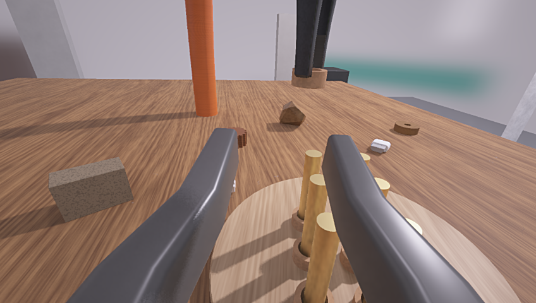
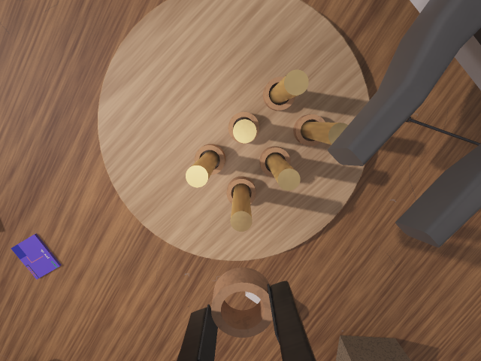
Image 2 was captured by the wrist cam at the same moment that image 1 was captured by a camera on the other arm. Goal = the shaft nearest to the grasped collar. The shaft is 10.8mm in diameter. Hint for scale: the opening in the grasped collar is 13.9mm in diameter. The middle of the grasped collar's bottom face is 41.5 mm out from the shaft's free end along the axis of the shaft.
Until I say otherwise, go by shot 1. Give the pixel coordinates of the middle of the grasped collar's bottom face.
[308, 85]

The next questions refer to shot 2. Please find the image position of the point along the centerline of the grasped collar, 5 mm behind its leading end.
[242, 302]

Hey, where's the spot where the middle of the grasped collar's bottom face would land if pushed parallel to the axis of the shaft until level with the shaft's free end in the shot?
[242, 240]

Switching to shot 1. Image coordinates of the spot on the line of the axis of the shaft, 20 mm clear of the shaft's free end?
[317, 124]

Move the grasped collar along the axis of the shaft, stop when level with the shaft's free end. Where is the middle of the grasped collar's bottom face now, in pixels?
[301, 148]

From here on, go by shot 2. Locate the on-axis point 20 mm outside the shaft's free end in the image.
[241, 239]

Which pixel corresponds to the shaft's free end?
[241, 221]

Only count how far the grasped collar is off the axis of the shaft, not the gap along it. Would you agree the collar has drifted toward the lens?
No

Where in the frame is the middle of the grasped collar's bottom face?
[242, 292]

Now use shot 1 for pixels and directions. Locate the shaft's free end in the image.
[313, 153]

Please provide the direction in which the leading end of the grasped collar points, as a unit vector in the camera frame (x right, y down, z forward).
[-0.04, 0.89, 0.45]

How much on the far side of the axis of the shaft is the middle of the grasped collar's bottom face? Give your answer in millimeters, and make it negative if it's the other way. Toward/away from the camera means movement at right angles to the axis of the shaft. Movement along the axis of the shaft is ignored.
5.6

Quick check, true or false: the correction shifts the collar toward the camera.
True
